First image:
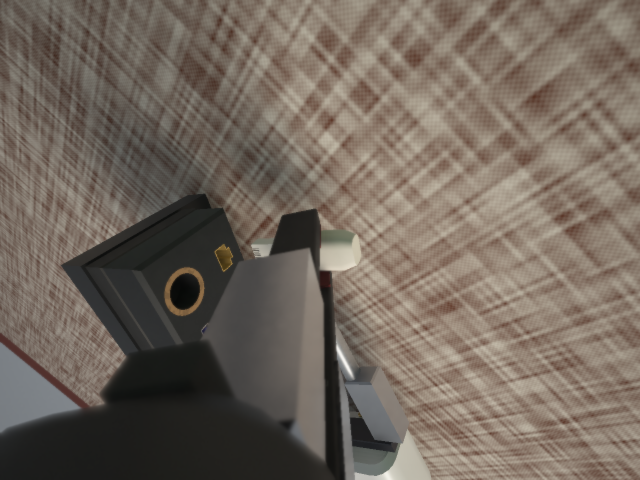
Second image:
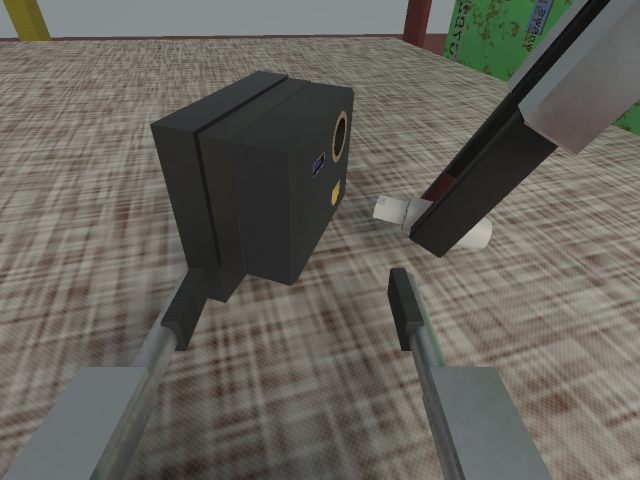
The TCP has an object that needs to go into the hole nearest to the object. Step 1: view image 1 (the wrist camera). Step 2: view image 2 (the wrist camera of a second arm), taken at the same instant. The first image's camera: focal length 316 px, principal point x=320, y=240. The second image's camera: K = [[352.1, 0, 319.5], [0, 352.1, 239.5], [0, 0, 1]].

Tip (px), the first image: x=257, y=251
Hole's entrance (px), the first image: x=223, y=257
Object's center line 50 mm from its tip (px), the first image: x=349, y=249
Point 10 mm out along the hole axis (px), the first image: x=238, y=258
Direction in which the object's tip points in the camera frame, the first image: [-0.91, 0.03, 0.41]
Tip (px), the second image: x=375, y=205
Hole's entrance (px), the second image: x=335, y=192
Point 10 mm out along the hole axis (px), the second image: x=354, y=196
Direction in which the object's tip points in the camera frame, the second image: [-0.94, -0.27, 0.20]
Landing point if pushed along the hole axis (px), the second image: x=336, y=197
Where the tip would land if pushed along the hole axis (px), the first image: x=226, y=251
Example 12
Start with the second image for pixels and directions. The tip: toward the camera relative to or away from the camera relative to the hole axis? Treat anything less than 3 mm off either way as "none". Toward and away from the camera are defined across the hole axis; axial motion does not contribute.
Away
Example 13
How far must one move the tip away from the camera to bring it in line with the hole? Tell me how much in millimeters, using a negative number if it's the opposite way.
-3.6
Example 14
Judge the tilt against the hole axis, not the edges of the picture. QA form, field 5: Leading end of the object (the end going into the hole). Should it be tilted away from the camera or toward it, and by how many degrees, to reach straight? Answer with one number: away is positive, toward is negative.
2°
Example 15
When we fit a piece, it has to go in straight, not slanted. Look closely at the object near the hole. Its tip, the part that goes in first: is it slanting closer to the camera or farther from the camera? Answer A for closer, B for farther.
A
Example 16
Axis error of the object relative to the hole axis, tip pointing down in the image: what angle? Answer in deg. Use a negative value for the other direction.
-3
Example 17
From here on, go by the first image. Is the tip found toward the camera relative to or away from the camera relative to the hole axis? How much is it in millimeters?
Away, 2.2 mm
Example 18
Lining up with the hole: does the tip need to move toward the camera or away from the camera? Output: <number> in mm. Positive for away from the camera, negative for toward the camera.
-2.2
